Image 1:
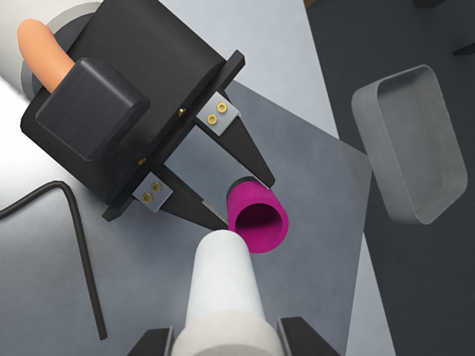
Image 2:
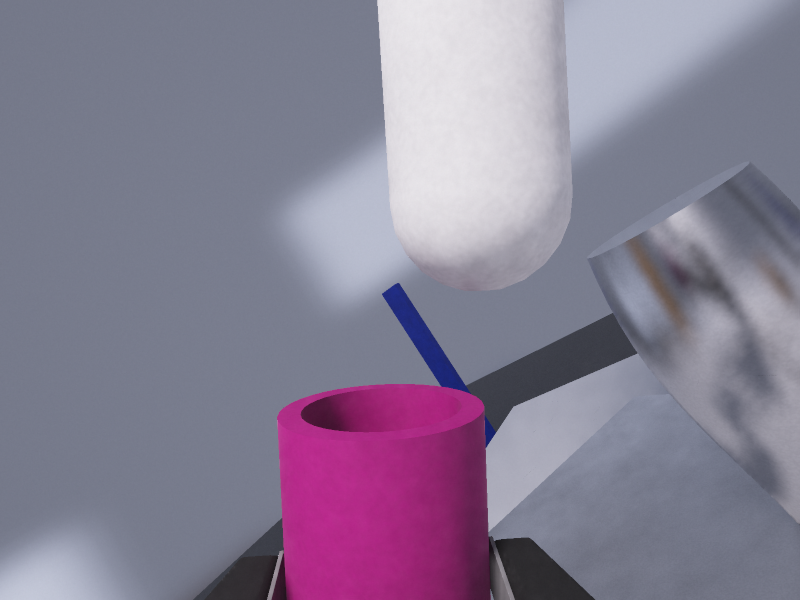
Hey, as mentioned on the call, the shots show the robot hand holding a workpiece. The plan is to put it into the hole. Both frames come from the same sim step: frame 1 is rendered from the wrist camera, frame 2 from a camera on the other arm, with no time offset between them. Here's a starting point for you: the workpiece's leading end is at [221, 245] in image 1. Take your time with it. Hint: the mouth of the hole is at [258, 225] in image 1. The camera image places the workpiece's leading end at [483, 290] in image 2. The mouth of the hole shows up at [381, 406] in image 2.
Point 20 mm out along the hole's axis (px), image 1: [265, 244]
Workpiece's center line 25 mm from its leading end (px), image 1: [223, 277]
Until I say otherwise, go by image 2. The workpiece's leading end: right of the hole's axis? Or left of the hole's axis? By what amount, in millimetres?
14 mm right
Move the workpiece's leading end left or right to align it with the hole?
Left
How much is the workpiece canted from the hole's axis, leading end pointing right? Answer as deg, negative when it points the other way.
1
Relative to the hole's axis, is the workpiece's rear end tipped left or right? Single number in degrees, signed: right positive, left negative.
-1
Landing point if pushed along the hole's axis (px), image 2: [488, 429]
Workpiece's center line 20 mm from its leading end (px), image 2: [474, 126]
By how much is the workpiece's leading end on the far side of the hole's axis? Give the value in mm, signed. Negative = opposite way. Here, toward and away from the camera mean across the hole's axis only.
-12
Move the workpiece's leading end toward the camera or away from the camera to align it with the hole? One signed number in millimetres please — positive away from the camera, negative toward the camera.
12
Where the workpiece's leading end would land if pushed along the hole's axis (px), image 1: [221, 228]
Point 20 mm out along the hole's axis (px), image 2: [376, 274]
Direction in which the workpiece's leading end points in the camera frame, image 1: [-0.08, -0.21, 0.97]
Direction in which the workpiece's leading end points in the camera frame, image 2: [0.06, 1.00, 0.04]
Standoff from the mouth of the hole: 17 mm
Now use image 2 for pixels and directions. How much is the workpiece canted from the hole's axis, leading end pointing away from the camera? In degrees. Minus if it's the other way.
0
